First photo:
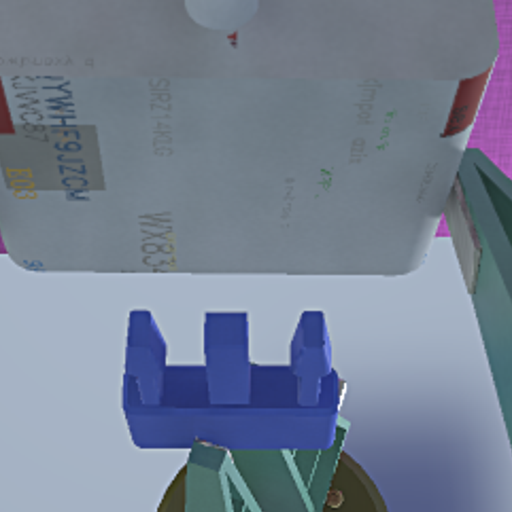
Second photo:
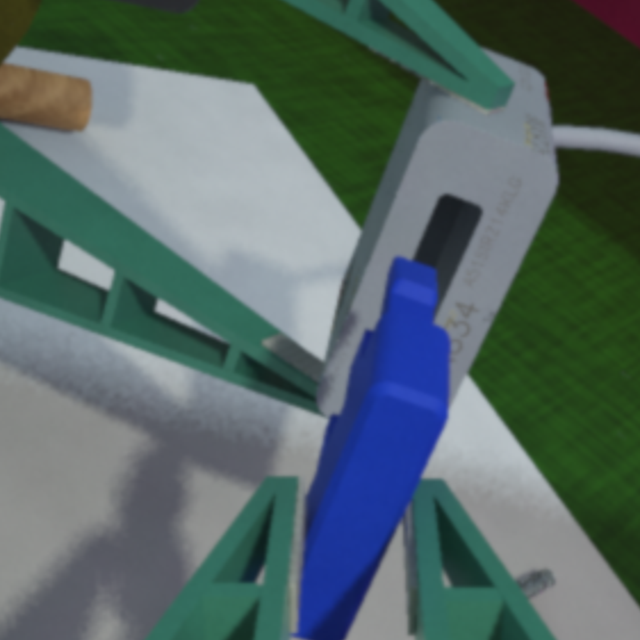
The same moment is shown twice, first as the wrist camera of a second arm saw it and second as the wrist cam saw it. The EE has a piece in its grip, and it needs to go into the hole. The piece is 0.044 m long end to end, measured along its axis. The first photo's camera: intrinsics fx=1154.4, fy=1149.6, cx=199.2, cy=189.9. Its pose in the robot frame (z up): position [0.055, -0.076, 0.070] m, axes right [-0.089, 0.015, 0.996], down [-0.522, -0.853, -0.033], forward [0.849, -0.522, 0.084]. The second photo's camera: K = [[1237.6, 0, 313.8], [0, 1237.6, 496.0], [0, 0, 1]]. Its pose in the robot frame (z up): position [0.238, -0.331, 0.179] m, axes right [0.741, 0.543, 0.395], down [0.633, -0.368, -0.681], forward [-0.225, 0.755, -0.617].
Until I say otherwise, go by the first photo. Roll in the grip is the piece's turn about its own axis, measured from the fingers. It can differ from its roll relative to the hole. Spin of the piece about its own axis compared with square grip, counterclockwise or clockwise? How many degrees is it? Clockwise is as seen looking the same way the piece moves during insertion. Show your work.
Across its leading end, its midline runs from (128, 328) to (324, 329)
Square in the fingers, that would run from (135, 300) to (319, 358)
So it's rolled about 19° clockwise
Answer: Clockwise, 19°
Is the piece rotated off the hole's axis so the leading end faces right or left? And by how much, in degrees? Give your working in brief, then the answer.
Leading end at (225, 328)
30 mm back along its center line: (230, 399)
If it were straight, that would be at (223, 399)
The difference has a component of 7.0 px right
At about 5.74 px/mm, that's 7.0 / 5.74 = 1.2 mm
Its rear end leans asin(1.2 / 30) = 2° that way, so its leading end points left
Answer: Left, 2°
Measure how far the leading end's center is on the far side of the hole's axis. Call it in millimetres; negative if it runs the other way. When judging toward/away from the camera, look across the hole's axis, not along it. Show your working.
The first photo: leading end at (225, 328), hole at (219, 209)
The second photo: leading end at (378, 353), hole at (422, 293)
Let g be the gap along the axis, d the offset away from the first photo's camera, and s the offset to the right in the first photo
s ≈ 1.3 mm
In the first photo it looks 18.3 mm out along the axis: 0.5 g - 0.87 d + 0.01 s = 18.3
In the second photo it looks 8.9 mm out along the axis: 0.44 g + 0.25 d - 0.86 s = 8.9
Solving: g = 26.2 mm, d = -6.0 mm
Answer: -6.0
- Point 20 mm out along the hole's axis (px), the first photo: (218, 275)
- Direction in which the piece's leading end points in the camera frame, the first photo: [-0.05, -0.51, -0.86]
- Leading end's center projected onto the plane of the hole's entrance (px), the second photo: (390, 274)
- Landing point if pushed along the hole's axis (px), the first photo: (228, 247)
